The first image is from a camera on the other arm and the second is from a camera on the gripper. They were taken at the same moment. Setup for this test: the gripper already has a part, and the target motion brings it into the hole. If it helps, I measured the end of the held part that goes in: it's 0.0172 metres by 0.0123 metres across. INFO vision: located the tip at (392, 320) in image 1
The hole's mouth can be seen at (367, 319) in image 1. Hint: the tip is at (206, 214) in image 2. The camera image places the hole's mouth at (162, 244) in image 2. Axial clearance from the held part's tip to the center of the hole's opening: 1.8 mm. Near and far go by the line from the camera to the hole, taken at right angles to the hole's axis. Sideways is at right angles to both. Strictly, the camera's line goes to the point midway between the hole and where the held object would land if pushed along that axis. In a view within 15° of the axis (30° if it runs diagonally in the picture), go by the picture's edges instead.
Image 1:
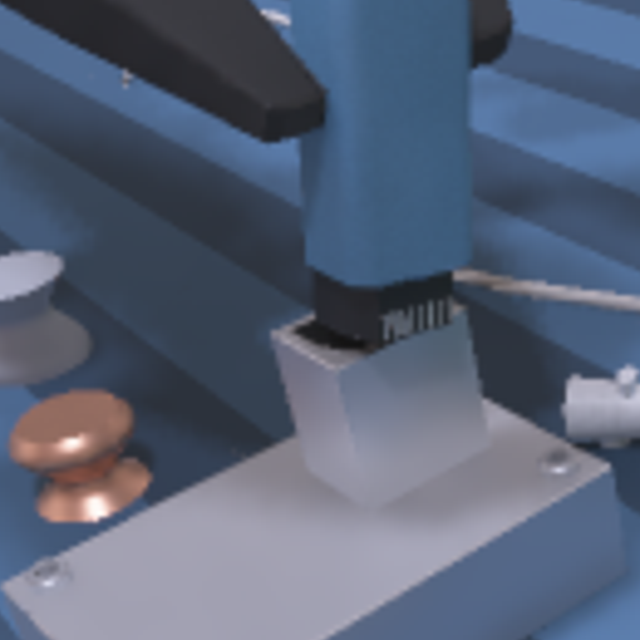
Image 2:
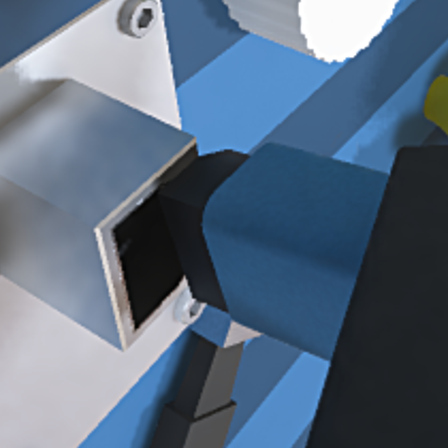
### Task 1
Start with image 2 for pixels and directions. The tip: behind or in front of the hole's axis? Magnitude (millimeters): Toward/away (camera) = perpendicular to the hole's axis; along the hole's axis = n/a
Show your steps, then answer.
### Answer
Image 2: tip at (206, 214), hole at (162, 244)
Image 1: tip at (392, 320), hole at (367, 319)
Let g be the gap along the axis, d the offset away from image 2's camera, and s the offset downward in image 2
s ≈ -5.6 mm
In image 2 it looks 3.1 mm out along the axis: 0.84 g + 0.54 d + 0.01 s = 3.1
In image 1 it looks -0.9 mm out along the axis: 0.89 g - 0.39 d + 0.23 s = -0.9
Solving: g = 1.8 mm, d = 3.1 mm
Answer: 3.1 mm behind
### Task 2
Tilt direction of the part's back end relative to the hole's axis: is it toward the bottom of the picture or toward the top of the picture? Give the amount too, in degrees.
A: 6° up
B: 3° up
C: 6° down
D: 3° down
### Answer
A
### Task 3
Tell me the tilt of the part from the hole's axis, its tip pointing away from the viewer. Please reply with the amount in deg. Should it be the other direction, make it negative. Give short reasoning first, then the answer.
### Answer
If it were straight, the part would be seen about 59° from end-on
It's seen about 49° from end-on
Its back end leans 59 - 49 = 10° toward the viewer, so its tip points away from the viewer
Answer: 10
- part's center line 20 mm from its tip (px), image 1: (386, 180)
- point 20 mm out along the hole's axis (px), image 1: (337, 189)
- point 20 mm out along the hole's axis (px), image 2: (286, 312)
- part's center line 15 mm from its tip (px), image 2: (294, 244)
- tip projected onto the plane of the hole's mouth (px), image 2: (196, 209)
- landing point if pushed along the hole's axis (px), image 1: (394, 332)
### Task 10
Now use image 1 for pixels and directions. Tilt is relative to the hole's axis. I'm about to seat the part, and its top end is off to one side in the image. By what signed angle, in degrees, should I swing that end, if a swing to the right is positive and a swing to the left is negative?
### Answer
-10°
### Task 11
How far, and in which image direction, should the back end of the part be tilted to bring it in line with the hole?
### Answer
10° to the left
